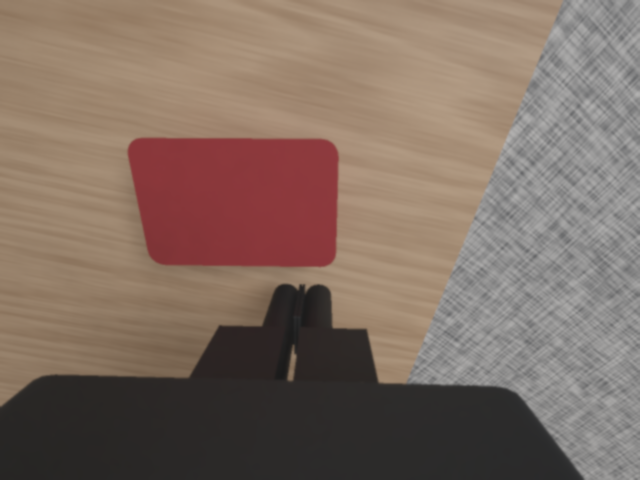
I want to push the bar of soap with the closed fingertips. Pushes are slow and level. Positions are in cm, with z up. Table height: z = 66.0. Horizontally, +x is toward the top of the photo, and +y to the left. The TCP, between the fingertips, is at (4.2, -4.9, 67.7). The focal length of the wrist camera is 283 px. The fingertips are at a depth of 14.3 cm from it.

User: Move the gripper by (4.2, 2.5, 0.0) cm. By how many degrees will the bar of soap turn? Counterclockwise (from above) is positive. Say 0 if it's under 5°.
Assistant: 0

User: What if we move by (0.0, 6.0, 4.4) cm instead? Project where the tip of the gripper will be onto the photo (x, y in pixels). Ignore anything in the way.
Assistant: (124, 363)
